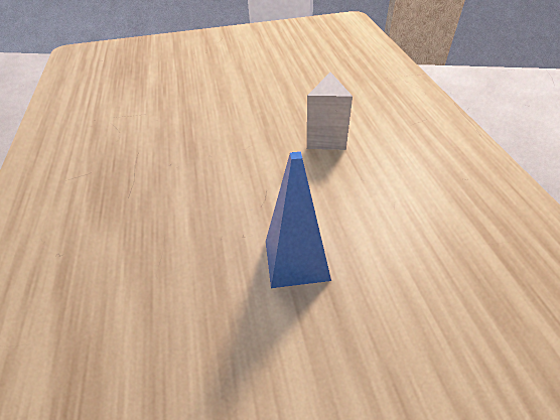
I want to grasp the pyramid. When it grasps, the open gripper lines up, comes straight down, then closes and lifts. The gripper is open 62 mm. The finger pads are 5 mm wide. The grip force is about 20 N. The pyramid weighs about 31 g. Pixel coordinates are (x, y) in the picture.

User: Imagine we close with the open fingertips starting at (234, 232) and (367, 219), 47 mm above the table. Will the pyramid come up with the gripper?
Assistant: No
